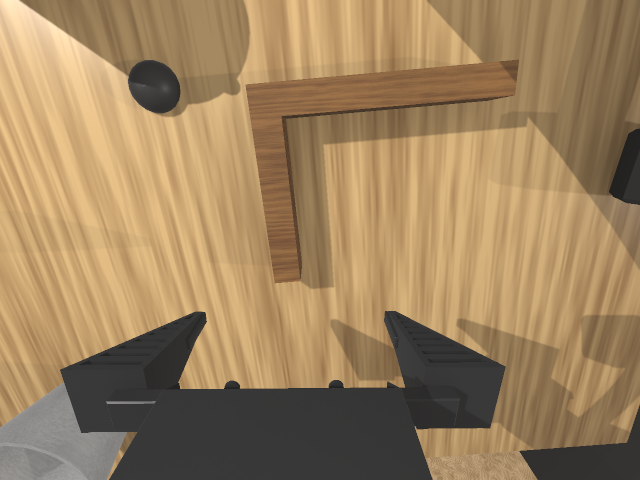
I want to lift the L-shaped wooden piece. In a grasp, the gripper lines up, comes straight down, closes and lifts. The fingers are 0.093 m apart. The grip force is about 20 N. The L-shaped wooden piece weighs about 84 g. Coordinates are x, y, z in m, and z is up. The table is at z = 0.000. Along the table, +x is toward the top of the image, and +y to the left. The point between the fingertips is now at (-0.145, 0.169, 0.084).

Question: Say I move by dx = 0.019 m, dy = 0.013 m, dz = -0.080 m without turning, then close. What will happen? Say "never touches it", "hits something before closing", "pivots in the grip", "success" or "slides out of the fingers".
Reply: success

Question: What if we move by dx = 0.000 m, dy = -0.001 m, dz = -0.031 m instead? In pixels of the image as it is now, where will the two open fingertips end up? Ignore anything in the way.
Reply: (224, 288) and (374, 287)

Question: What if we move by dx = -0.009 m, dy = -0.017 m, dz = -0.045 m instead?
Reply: (256, 291) and (394, 290)
